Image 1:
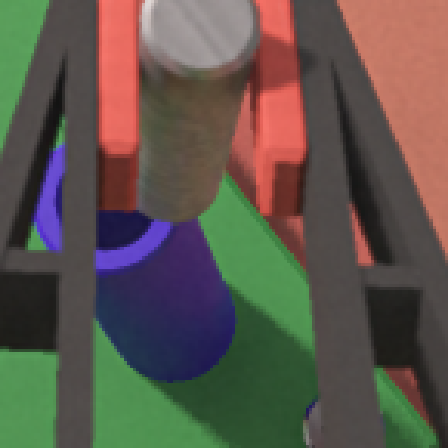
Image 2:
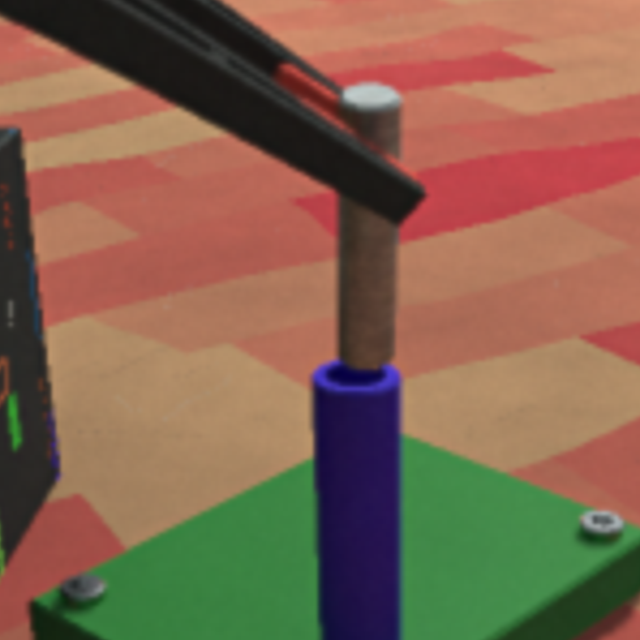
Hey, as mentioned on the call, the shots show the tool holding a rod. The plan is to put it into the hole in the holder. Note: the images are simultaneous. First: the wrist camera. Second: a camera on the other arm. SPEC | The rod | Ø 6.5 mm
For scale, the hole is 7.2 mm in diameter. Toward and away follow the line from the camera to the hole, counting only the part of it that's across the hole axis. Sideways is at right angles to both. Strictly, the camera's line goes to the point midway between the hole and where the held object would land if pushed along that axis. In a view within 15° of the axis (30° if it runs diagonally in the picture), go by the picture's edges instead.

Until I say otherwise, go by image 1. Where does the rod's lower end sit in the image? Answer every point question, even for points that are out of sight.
(171, 177)

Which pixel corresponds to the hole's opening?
(106, 199)

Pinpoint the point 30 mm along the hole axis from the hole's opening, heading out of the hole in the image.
(32, 63)

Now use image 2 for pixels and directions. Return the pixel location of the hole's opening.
(355, 374)

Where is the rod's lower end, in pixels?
(365, 356)

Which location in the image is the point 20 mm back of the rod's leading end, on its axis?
(368, 197)

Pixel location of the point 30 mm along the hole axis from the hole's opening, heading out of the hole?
(349, 122)

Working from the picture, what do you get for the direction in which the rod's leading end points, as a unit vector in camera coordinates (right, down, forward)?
[0.03, 0.70, 0.71]

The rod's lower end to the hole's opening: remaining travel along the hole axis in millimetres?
4.3 mm

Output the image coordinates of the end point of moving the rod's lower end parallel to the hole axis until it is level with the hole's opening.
(366, 391)

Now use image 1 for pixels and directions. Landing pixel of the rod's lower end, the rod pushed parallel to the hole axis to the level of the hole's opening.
(178, 194)

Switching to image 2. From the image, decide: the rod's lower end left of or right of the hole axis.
right

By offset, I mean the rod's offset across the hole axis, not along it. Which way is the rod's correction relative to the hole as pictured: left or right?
Left

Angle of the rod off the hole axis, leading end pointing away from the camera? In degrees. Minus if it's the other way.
9.5

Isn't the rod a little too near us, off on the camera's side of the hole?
Yes

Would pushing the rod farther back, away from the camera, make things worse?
No
